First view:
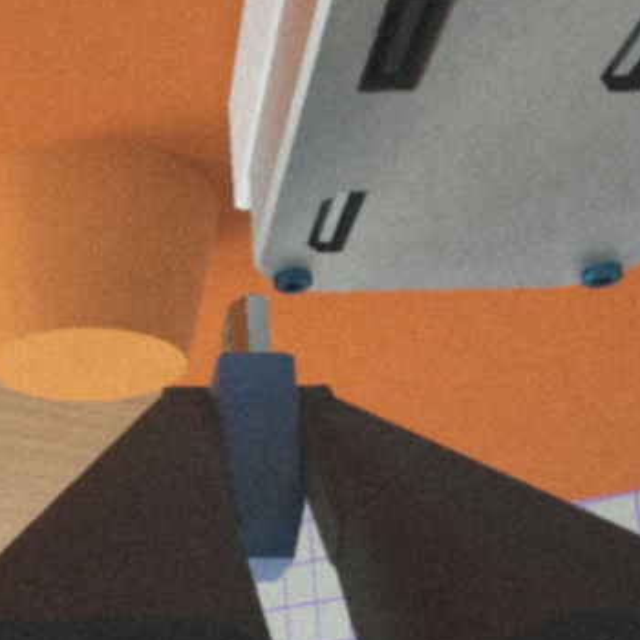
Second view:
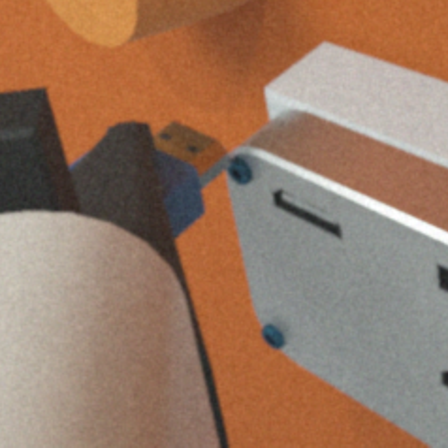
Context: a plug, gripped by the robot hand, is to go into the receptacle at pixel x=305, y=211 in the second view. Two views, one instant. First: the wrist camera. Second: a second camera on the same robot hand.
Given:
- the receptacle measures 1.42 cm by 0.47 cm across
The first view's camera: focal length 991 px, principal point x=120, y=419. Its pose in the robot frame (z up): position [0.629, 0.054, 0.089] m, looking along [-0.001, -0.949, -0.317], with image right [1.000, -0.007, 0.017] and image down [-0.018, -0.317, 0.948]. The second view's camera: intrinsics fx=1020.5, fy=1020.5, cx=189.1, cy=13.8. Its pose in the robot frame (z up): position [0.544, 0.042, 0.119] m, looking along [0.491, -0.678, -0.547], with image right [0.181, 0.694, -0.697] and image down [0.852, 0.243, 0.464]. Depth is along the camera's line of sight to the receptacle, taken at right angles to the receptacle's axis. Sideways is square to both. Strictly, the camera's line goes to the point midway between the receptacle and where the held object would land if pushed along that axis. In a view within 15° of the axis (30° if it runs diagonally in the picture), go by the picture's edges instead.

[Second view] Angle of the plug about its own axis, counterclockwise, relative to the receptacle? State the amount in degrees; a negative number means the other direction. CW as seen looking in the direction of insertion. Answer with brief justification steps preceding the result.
Across its leading end, its midline runs from x=168, y=126 to x=229, y=153
Matched to the receptacle, that would run from x=168, y=127 to x=229, y=152
So it's rolled about 2° clockwise
Final answer: -2
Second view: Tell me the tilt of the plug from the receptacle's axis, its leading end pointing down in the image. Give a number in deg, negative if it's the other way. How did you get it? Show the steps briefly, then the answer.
Leading end at x=198, y=139
10 mm back along its center line: x=157, y=173
If it were straight, that would be at x=155, y=172
The difference has a component of 1.5 px down in the image
At about 6.22 px/mm, that's 1.5 / 6.22 = 0.2 mm
Its rear end leans asin(0.2 / 10) = 1° that way, so its leading end points up in the image
Final answer: -1
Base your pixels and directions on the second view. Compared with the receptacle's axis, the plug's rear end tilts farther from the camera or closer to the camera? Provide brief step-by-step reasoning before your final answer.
Leading end at x=198, y=139
10 mm back along its center line: x=157, y=173
If it were straight, that would be at x=155, y=172
The difference has a component of 1.0 px closer to the camera
At about 2.82 px/mm, that's 1.0 / 2.82 = 0.4 mm
Its rear end leans asin(0.4 / 10) = 2° that way, so its leading end points farther from the camera
Final answer: Closer
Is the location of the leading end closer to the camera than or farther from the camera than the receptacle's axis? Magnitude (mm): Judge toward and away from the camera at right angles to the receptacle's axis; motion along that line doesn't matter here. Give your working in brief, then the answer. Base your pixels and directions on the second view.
The second view: leading end at x=198, y=139, receptacle at x=305, y=211
The first view: leading end at x=242, y=318, receptacle at x=334, y=223
Let g be the gap along the axis, d the offset away from the second view's camera, and s the offset downward in the second view
s ≈ -19.9 mm
In the second view it looks 5.5 mm out along the axis: 0.85 g + 0.52 d + 0.04 s = 5.5
In the first view it looks -13.1 mm across the axis (right is positive): 0.54 d + 0.84 s = -13.1
Solving: g = 3.3 mm, d = 6.7 mm
Final answer: Farther, 6.7 mm
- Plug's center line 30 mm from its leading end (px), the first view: x=254, y=538
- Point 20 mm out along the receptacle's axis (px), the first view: x=349, y=385
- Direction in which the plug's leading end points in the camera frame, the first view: [-0.01, -0.93, 0.36]
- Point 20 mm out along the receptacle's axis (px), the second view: x=220, y=287
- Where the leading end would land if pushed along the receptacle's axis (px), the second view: x=211, y=129
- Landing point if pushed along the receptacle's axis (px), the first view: x=240, y=296
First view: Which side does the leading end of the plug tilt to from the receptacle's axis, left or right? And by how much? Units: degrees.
0°
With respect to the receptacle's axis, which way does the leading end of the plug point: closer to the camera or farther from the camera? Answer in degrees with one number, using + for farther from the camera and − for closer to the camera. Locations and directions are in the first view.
2
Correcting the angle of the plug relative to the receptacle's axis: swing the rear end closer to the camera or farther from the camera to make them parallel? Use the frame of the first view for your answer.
Farther
